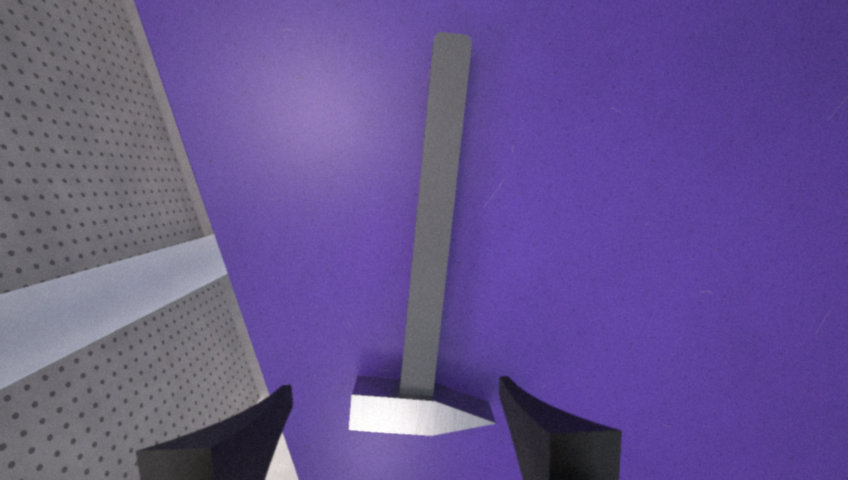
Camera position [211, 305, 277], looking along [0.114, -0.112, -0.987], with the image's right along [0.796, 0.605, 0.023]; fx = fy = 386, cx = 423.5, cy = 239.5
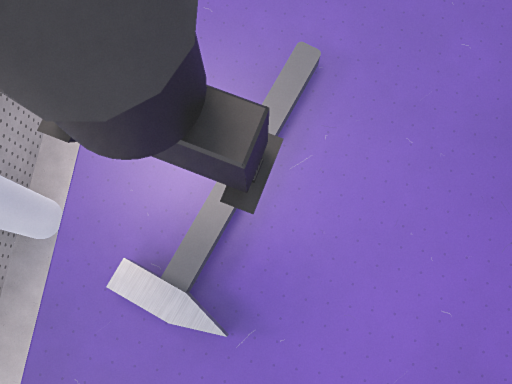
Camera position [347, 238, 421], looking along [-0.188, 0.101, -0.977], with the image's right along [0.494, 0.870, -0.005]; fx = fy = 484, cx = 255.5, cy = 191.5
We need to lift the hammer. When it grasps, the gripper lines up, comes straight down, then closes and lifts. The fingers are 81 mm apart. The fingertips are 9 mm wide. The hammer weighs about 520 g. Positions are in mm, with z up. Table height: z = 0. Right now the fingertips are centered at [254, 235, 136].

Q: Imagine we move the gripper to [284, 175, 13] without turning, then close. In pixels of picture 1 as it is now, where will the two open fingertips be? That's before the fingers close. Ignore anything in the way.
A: [332, 384] and [443, 380]

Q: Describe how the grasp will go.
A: It's held firmly, and lifts cleanly.

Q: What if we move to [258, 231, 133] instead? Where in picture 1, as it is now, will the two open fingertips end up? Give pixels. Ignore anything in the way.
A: [298, 402] and [500, 394]
